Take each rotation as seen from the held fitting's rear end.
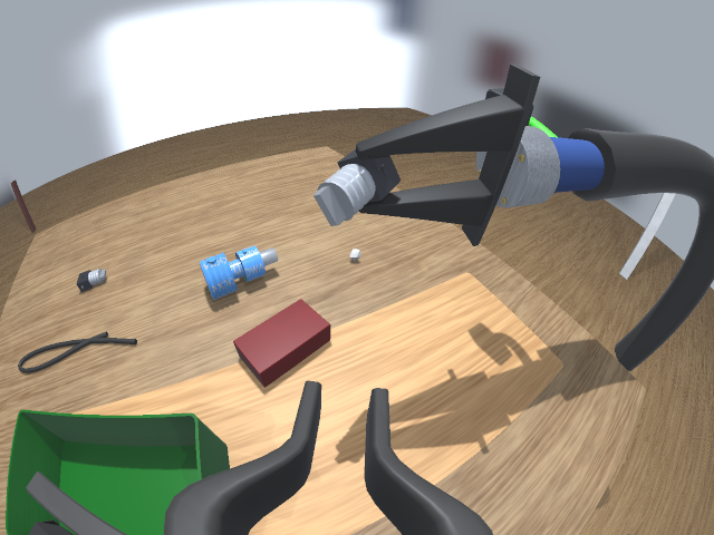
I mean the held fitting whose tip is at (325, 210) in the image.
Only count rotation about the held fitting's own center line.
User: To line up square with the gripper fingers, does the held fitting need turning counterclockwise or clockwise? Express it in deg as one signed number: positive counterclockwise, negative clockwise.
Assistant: 31
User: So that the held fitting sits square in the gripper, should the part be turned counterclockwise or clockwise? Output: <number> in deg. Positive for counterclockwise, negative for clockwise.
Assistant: 31
